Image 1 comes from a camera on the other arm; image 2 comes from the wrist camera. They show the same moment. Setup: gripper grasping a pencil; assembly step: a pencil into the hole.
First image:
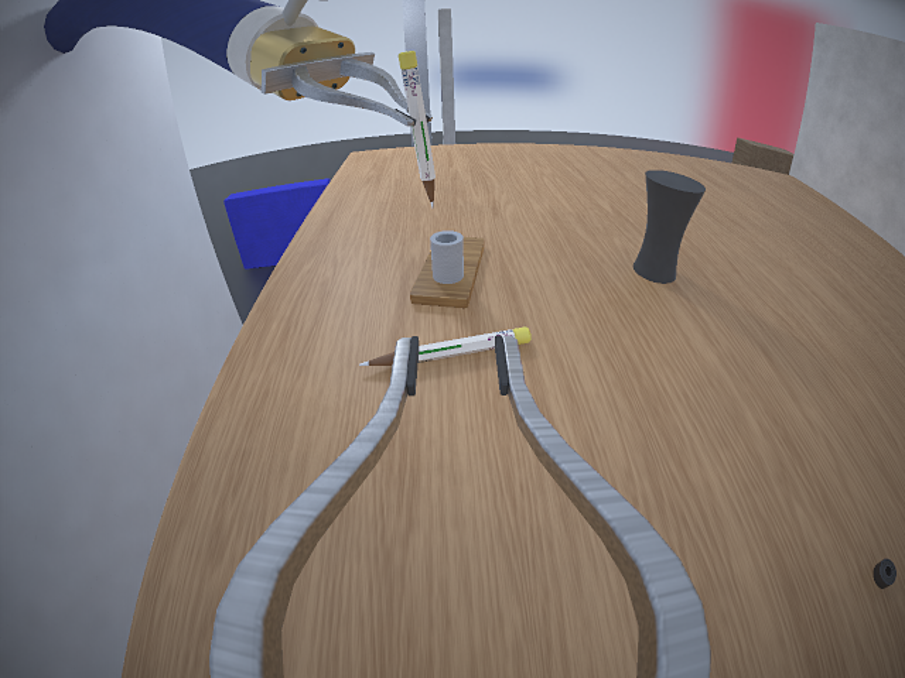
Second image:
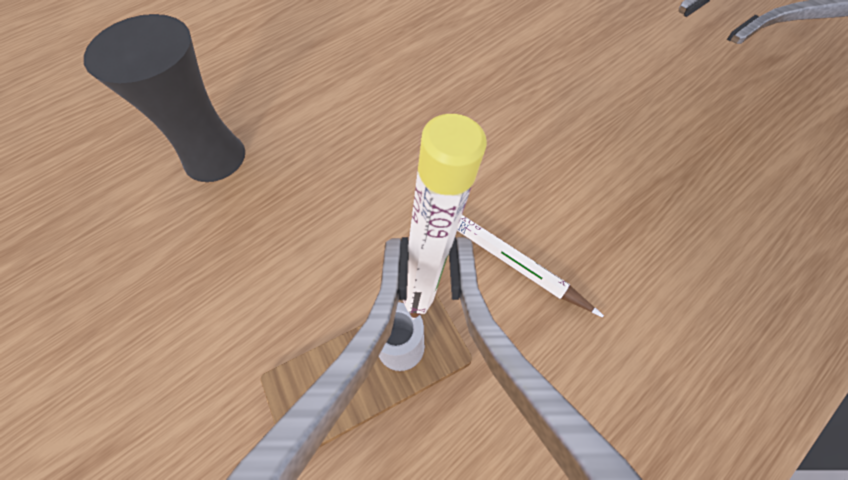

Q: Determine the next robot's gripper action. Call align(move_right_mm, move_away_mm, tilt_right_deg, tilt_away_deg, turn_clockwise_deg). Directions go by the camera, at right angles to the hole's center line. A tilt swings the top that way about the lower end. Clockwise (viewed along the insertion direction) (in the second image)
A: align(-7.5, 5.2, -5, 4, 0)
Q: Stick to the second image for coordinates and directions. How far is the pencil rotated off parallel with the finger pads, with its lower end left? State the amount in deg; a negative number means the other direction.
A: 6
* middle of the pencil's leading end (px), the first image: [433, 208]
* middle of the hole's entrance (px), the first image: [446, 237]
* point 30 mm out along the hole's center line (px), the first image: [444, 199]
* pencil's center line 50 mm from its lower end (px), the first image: [421, 139]
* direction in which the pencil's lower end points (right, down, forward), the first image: [0.13, 0.72, 0.68]
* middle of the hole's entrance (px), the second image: [396, 328]
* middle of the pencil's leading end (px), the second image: [413, 318]
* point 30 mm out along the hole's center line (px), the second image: [390, 305]
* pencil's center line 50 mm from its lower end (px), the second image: [424, 269]
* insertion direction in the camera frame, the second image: [0.01, 0.47, 0.88]
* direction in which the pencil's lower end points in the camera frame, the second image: [-0.08, 0.43, 0.90]
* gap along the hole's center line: 25.3 mm
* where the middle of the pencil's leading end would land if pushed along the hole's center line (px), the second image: [415, 336]
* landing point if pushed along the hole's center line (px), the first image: [435, 240]
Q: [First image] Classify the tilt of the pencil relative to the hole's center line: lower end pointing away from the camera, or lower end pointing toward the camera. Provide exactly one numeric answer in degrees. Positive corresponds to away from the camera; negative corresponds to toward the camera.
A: 3
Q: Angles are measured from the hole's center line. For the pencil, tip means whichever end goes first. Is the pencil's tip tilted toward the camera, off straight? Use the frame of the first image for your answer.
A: No.
